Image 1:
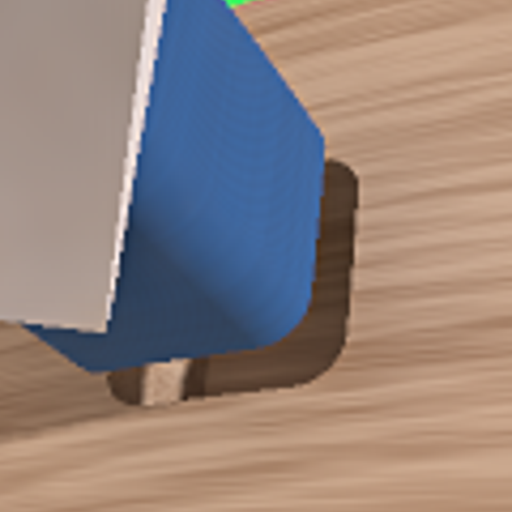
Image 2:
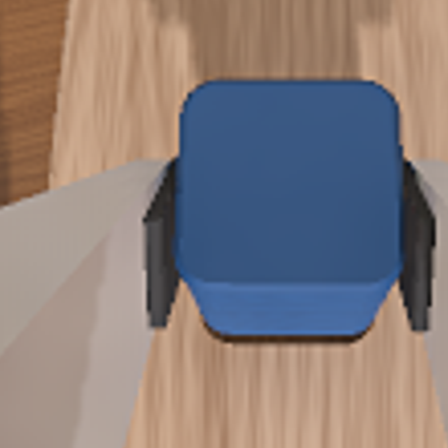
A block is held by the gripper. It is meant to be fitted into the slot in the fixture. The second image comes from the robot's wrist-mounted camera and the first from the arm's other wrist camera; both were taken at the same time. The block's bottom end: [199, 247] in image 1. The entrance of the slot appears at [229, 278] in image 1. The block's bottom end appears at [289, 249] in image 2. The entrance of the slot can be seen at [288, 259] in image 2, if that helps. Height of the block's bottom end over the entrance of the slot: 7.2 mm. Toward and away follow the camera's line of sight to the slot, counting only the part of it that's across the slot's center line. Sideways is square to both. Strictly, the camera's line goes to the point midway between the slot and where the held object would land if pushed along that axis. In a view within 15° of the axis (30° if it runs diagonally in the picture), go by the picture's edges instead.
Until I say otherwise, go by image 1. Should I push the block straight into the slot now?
Yes. It's lined up and straight, so push it straight in.
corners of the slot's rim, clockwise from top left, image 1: [141, 201], [361, 150], [343, 382], [99, 411]
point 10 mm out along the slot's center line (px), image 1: [188, 235]
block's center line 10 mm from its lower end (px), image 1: [153, 200]
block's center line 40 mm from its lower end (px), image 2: [290, 182]
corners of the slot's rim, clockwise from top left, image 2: [205, 177], [373, 178], [376, 345], [198, 343]
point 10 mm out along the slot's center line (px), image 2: [288, 247]
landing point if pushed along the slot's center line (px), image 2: [289, 258]
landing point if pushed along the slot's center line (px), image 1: [228, 277]
